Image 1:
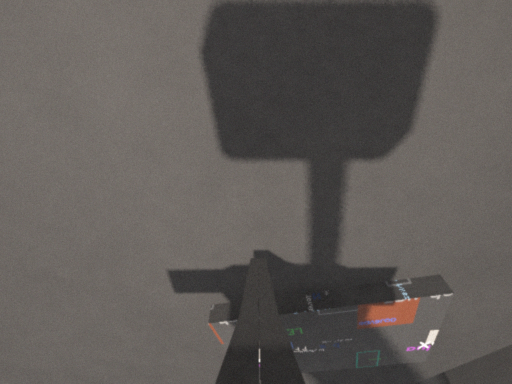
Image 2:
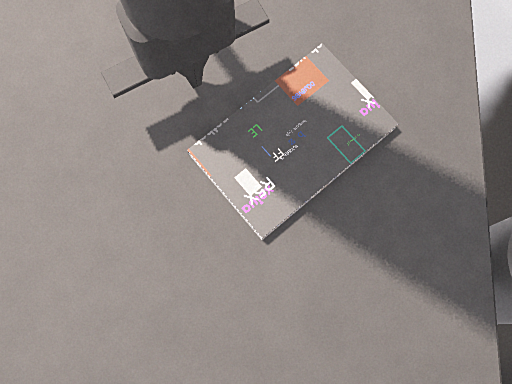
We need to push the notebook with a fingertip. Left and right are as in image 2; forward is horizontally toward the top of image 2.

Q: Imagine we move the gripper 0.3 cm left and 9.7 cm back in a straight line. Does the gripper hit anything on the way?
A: Yes.
